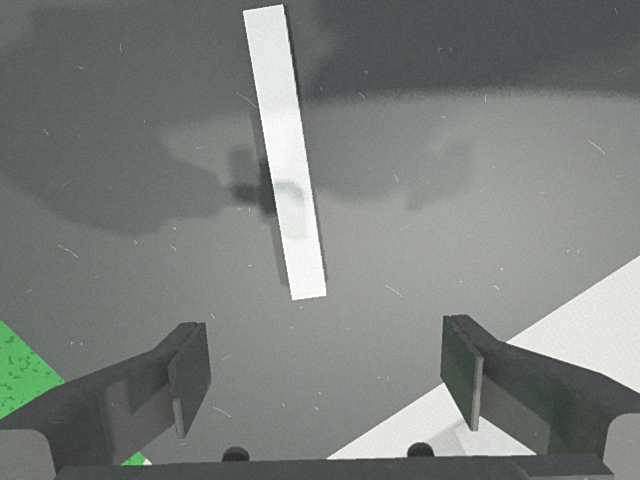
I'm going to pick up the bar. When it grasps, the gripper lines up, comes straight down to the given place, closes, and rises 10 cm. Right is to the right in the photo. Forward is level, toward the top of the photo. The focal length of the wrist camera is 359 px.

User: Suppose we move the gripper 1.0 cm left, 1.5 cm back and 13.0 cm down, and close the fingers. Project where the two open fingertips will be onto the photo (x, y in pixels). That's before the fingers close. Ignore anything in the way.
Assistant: [251, 275] and [365, 272]

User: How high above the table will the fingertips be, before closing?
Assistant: 1.0 cm

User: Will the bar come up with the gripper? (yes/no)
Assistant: yes

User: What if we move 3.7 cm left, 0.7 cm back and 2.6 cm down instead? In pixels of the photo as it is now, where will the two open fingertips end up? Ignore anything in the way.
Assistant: [141, 335] and [331, 330]

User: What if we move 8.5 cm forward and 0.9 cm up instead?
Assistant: [177, 86] and [476, 77]
